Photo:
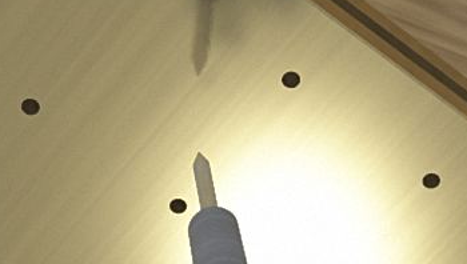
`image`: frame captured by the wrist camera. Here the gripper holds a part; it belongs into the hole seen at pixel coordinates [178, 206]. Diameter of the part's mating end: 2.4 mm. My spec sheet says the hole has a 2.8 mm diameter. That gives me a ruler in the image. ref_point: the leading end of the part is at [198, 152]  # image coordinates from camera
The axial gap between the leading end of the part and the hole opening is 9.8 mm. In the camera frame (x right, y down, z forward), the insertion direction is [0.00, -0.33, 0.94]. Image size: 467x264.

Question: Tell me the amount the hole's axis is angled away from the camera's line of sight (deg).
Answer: 33°

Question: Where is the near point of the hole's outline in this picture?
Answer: [179, 198]

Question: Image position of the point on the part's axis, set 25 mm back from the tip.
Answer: [218, 253]

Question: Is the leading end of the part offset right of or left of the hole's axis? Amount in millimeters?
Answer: right, 2.2 mm

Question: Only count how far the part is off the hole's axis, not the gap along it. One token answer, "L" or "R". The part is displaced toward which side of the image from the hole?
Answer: R

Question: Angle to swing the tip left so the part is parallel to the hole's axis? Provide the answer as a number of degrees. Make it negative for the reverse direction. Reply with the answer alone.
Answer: -8

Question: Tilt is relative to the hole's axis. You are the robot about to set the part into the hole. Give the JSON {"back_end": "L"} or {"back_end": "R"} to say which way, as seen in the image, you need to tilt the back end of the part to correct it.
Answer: {"back_end": "L"}

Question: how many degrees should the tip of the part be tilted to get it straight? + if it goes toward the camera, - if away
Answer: +2°

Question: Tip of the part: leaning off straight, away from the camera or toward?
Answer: Away

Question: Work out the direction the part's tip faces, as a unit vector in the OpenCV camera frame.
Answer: [-0.14, -0.30, 0.94]

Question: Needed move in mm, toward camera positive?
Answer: -15.5 mm

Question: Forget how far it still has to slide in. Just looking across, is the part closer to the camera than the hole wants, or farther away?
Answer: closer

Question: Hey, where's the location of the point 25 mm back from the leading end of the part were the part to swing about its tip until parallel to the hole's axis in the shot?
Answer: [189, 259]

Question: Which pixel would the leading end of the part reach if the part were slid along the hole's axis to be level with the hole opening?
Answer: [201, 119]

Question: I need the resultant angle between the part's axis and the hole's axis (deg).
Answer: 8°
